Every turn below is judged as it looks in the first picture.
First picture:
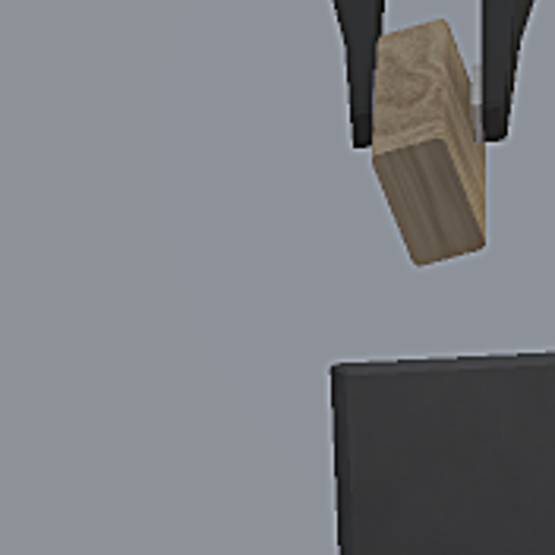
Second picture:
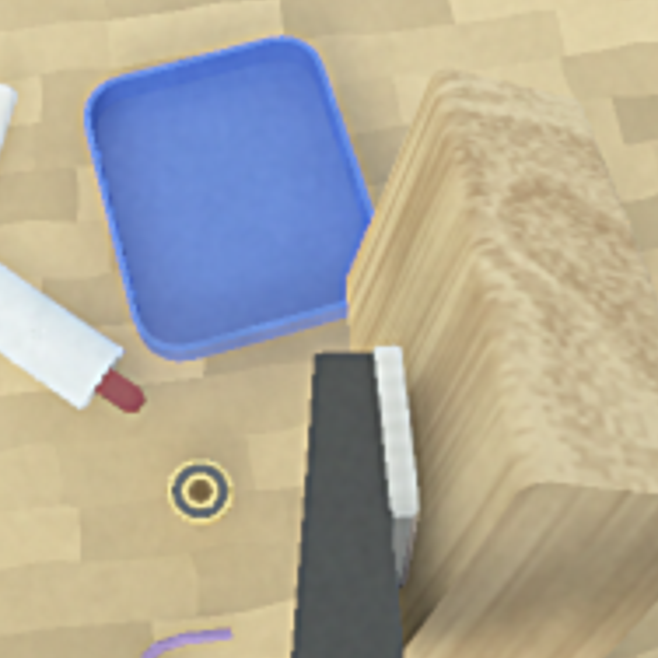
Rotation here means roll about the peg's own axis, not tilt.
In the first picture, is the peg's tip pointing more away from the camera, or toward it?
Toward
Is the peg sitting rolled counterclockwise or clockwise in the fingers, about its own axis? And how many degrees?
Counterclockwise, 15.0 deg
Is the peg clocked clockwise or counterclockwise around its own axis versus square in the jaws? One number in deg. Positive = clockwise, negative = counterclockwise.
-15.0
